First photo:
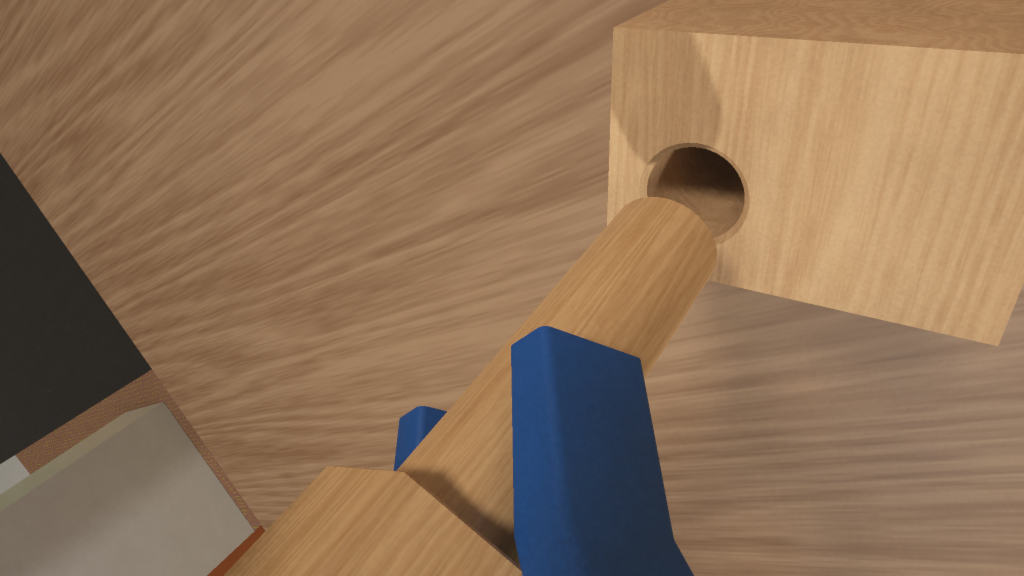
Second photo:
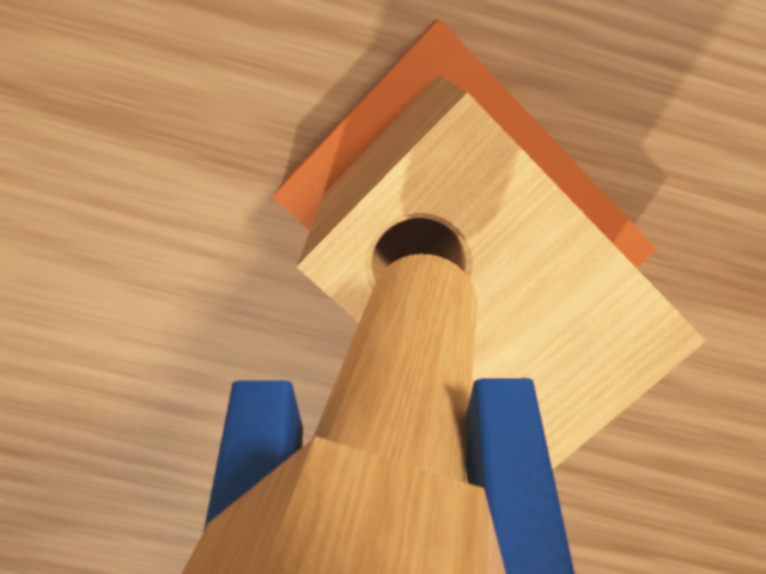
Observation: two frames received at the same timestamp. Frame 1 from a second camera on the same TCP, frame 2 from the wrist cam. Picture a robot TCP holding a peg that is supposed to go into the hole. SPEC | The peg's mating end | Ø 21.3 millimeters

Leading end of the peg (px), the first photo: (663, 244)
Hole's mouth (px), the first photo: (692, 197)
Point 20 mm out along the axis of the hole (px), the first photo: (659, 235)
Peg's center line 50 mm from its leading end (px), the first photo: (528, 426)
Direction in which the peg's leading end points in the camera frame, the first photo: [0.54, -0.58, 0.61]
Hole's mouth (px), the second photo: (418, 265)
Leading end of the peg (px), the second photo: (423, 304)
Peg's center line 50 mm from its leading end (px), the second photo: (390, 448)
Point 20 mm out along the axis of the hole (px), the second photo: (423, 294)
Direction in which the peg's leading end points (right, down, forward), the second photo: [0.14, -0.39, 0.91]
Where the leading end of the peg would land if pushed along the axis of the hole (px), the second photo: (418, 272)
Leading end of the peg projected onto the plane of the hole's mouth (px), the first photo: (697, 203)
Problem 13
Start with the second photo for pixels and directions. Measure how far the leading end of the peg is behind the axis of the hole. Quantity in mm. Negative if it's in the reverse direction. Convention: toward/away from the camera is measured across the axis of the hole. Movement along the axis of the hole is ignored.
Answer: +1.7
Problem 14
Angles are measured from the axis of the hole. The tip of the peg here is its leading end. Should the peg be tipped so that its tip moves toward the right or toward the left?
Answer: Its tip should move toward the left.
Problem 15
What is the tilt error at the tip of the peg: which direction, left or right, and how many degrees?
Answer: Right, 9°
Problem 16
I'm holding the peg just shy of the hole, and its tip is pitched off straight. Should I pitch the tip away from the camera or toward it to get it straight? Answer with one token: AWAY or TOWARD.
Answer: AWAY
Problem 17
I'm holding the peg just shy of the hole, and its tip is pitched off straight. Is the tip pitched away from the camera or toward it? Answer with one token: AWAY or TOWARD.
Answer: TOWARD
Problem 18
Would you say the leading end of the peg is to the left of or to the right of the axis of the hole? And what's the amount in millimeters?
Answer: Left, 0.3 mm
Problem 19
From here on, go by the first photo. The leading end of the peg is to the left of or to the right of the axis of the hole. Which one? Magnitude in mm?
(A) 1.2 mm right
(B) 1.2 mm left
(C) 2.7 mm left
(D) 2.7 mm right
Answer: A
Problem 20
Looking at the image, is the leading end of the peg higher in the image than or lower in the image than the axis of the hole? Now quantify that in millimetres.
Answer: Lower, 1.2 mm
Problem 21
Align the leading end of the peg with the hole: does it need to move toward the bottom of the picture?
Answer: No
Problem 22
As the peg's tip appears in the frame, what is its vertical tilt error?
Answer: Tip tilted up
